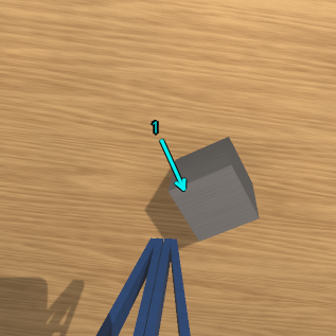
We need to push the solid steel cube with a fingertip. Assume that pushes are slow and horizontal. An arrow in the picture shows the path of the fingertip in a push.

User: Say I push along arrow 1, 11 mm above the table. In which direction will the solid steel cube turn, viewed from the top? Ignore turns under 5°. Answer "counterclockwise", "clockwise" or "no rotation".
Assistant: counterclockwise
